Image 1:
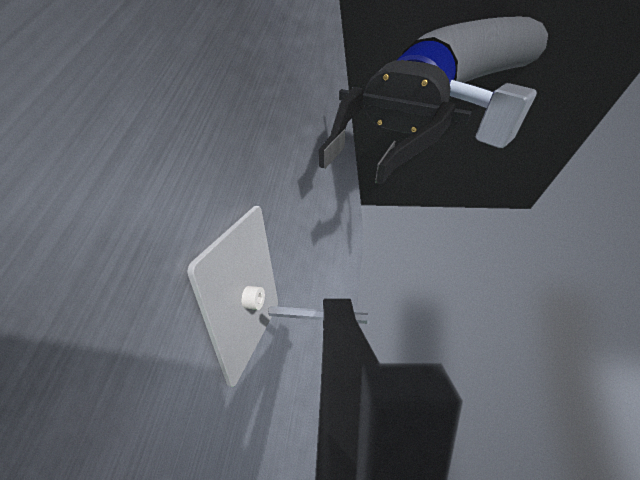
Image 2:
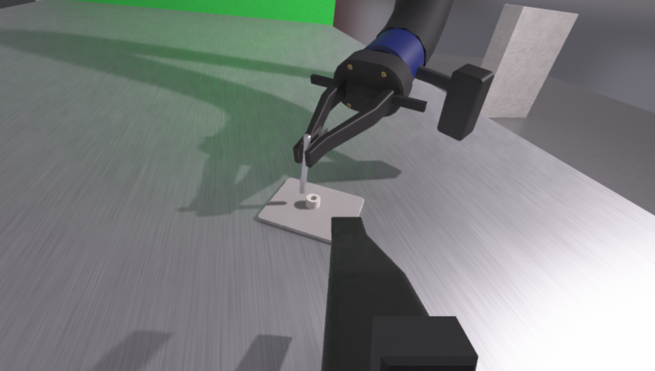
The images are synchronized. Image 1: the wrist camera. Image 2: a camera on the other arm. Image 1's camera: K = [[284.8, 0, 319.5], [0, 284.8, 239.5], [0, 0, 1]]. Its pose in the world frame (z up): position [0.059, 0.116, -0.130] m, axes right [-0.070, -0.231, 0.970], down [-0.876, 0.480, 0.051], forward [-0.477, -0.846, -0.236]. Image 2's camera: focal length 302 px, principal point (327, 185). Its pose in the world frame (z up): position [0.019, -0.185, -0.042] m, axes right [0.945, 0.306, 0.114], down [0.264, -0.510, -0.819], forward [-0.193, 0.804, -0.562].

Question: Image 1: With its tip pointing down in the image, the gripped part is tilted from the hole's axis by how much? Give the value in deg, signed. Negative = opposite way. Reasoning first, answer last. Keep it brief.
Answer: Tip at (269, 311)
50 mm back along its center line: (361, 318)
If it were straight, that would be at (360, 321)
The difference has a component of 3.9 px up in the image
At about 2.03 px/mm, that's 3.9 / 2.03 = 1.9 mm
Its tail end leans asin(1.9 / 50) = 2° that way, so its tip points down in the image
Answer: 2
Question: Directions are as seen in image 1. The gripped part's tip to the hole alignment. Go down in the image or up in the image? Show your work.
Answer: Tip at (269, 311), hole at (260, 298)
Gap along the axis ≈ 3.2 mm
Pushed straight in, it lands at (264, 310)
Its miss has a component of 11.4 px down in the image
Scale that way ≈ 1.9 px/mm
Offset = 11.4 / 1.9 = 6.0 mm
Answer: up
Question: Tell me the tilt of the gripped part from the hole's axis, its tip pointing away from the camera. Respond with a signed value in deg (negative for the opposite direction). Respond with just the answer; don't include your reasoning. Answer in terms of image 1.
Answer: -1
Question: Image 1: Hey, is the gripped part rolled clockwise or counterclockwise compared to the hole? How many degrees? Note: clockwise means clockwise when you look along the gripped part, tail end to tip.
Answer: Unclear from this view: somewhere between 6° clockwise and 34° counterclockwise. A closer look or another angle would help.
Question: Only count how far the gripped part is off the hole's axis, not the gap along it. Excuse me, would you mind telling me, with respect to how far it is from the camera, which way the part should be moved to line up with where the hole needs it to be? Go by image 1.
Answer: Nearer the camera
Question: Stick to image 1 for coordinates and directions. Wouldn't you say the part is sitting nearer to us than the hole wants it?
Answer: No
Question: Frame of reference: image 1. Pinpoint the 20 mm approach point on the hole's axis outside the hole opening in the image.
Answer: (295, 302)
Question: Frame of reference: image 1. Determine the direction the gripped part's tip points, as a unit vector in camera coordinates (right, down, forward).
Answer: [-0.98, -0.02, 0.21]
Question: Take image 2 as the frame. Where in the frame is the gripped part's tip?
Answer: (302, 192)
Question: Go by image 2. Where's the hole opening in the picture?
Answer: (313, 197)
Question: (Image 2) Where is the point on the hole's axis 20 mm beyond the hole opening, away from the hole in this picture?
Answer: (315, 178)
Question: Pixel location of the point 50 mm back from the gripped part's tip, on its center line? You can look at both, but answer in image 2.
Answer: (306, 139)
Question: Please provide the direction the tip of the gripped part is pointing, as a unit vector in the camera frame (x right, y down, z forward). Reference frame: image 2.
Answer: [-0.12, 0.79, 0.60]
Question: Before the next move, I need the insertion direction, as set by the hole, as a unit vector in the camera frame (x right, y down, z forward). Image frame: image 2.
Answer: [-0.11, 0.82, 0.56]
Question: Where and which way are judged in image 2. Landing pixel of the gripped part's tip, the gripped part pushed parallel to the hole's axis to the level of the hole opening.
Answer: (301, 195)
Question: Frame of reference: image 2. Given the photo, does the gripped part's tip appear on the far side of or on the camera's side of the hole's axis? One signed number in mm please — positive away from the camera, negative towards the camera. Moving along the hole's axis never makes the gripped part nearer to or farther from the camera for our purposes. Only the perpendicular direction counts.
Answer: 1.5
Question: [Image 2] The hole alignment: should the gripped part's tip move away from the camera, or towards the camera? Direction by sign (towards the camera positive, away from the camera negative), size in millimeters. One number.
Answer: 1.5
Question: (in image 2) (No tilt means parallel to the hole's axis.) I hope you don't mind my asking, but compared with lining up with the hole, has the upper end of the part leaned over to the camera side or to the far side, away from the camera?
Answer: Camera side
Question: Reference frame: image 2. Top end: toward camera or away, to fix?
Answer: away
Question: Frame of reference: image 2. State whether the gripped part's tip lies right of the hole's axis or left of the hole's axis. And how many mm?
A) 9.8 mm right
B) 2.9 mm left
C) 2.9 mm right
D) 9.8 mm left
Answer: D
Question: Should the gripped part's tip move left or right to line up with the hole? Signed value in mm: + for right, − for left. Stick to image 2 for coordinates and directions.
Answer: 9.8
